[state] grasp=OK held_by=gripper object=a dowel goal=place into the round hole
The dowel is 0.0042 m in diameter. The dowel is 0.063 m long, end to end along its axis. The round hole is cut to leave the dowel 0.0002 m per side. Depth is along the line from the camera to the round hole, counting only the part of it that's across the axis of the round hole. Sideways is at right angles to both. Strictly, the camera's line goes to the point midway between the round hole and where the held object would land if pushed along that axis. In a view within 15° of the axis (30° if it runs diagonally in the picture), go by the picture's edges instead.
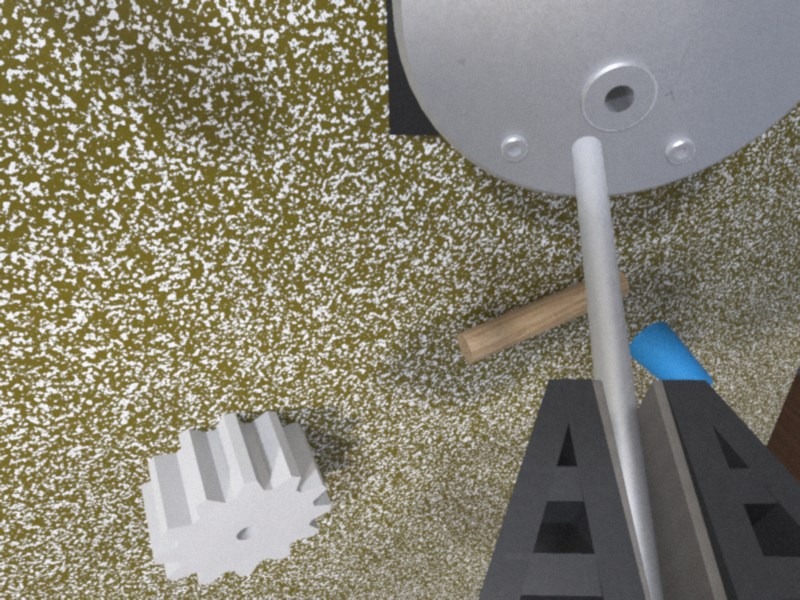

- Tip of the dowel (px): [586, 147]
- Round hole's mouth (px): [619, 99]
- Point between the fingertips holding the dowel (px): [610, 414]
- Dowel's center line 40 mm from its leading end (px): [614, 385]
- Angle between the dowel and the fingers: 6 degrees
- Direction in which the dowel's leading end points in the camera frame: [0.10, -0.81, 0.58]
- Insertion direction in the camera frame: [0.05, -0.70, 0.71]
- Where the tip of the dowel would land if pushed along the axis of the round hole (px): [573, 106]

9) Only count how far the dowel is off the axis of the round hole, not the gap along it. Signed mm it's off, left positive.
6.9 mm

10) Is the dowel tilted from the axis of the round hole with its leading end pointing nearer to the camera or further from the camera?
Nearer
